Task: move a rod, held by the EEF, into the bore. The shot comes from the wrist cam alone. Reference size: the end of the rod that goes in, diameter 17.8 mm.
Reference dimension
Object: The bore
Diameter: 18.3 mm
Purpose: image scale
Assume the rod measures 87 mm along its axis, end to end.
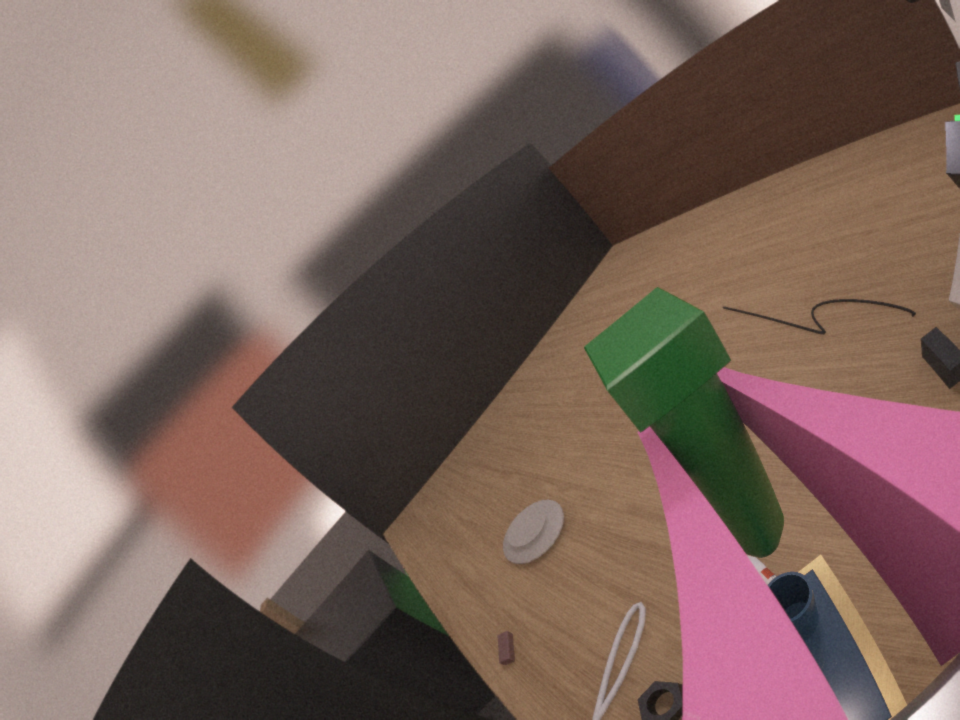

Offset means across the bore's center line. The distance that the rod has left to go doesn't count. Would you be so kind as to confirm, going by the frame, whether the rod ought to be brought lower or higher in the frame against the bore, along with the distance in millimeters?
Lower, 7.8 mm
